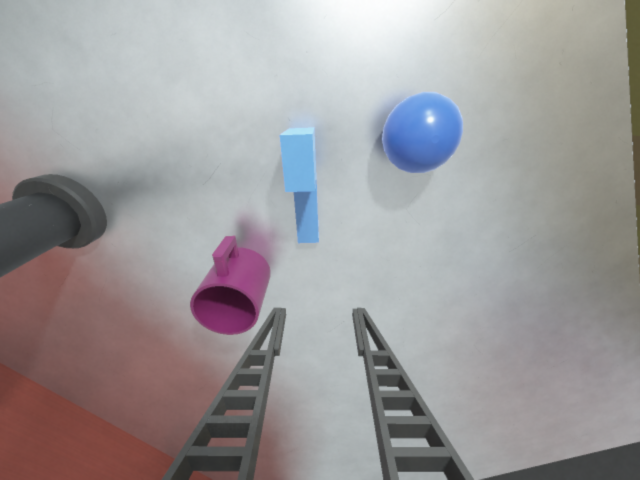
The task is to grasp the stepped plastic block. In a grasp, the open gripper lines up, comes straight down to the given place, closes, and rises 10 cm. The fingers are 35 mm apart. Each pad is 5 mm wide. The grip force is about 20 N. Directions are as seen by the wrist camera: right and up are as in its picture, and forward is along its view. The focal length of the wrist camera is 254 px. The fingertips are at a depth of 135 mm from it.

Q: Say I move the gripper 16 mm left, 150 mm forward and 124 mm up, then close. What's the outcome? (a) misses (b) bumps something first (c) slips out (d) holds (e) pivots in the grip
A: d

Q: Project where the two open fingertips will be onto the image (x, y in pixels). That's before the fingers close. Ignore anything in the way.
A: [289, 163] and [321, 163]

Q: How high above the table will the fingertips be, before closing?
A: 5 mm
